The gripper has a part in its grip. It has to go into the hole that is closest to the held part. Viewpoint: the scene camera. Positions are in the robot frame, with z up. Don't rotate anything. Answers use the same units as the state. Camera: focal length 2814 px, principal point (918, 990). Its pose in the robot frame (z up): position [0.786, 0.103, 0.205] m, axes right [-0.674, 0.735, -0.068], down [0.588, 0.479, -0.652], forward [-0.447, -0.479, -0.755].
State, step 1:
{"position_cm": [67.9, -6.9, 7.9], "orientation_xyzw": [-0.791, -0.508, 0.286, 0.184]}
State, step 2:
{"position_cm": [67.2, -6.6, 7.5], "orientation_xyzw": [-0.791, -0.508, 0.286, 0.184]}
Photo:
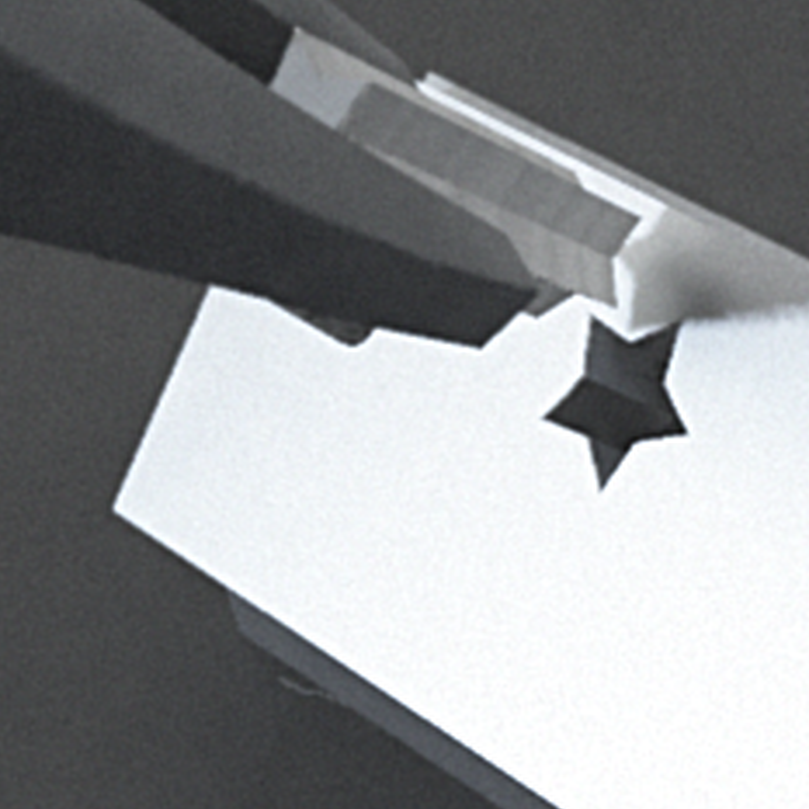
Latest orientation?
[-0.791, -0.508, 0.286, 0.184]

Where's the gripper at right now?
[67.2, -6.6, 7.5]
